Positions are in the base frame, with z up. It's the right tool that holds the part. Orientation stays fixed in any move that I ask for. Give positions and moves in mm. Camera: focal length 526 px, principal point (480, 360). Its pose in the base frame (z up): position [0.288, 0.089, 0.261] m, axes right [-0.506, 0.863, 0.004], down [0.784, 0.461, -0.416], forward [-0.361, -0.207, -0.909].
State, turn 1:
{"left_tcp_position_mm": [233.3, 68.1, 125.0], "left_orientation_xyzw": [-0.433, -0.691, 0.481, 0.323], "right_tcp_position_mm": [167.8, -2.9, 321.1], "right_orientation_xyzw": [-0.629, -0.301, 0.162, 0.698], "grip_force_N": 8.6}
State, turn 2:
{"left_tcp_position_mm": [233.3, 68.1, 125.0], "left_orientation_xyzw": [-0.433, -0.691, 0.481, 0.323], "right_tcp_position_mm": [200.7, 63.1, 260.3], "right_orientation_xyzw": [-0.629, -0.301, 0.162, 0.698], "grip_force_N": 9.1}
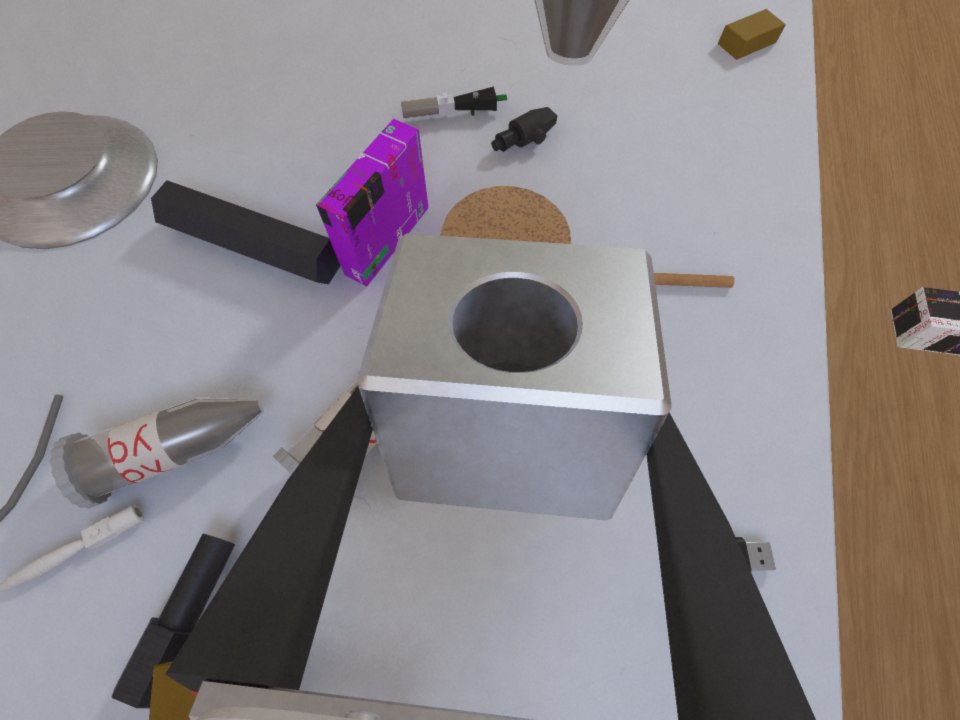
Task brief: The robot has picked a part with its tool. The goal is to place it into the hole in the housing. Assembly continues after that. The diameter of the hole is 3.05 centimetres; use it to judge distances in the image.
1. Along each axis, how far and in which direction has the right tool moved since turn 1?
[32.9, 66.0, -60.8]

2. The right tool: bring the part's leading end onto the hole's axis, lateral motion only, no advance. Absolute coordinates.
[204.3, 59.0, 260.5]
